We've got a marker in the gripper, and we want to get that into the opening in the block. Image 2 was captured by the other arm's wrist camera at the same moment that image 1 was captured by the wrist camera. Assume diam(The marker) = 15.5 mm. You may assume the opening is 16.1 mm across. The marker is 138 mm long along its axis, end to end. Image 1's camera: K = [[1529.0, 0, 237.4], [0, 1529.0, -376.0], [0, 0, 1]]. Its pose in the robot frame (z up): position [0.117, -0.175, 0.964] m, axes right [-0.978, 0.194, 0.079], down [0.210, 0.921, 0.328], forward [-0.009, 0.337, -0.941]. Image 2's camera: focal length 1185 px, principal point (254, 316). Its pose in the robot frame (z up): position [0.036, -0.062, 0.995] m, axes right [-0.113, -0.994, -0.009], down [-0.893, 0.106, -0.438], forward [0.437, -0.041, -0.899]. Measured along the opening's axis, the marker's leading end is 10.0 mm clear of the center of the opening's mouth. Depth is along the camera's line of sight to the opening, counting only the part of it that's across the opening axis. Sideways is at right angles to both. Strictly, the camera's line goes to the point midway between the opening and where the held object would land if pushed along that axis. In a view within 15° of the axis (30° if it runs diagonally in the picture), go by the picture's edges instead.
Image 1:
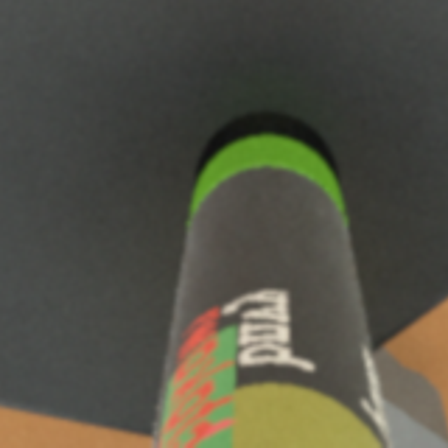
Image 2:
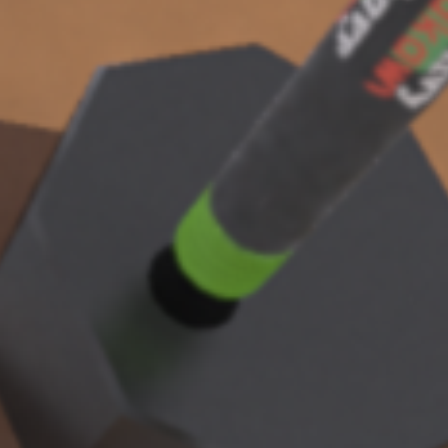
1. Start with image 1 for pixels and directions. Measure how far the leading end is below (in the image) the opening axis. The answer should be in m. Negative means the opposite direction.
0.000

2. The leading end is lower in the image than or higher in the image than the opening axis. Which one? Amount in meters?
0.000 m

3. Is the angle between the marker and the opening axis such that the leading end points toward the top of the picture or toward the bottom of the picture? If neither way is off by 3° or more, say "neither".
neither
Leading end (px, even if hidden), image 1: (267, 211)
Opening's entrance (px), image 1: (266, 186)
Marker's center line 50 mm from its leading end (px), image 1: (270, 400)
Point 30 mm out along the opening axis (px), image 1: (268, 270)
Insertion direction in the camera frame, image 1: [0.01, 0.11, 0.99]
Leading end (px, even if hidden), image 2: (219, 255)
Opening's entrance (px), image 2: (194, 285)
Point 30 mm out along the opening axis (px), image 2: (277, 187)
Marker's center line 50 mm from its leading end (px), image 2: (388, 56)
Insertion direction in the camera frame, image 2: [-0.43, 0.44, 0.79]
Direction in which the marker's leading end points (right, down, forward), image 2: [-0.43, 0.44, 0.79]
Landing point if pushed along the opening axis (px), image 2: (194, 285)
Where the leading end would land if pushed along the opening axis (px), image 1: (266, 186)
